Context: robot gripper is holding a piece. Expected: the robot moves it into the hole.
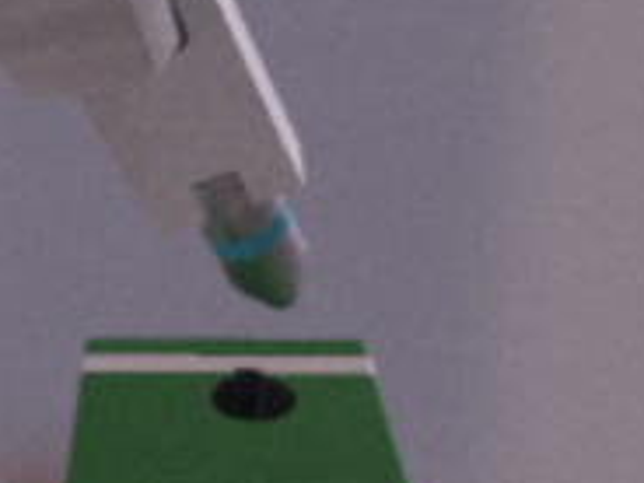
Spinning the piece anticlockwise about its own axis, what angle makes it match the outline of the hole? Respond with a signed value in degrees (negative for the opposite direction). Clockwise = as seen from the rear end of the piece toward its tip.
3
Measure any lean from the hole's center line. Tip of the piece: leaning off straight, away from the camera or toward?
Away
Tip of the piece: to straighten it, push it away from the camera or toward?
Toward
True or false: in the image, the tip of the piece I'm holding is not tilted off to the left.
True
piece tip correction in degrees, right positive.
-23
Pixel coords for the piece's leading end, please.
(284, 297)
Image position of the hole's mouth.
(252, 397)
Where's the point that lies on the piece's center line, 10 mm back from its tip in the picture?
(230, 191)
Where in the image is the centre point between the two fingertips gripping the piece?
(157, 9)
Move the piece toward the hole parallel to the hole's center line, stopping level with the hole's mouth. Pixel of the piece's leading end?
(279, 400)
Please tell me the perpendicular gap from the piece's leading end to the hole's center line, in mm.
1.9
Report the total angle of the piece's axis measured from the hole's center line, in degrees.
28
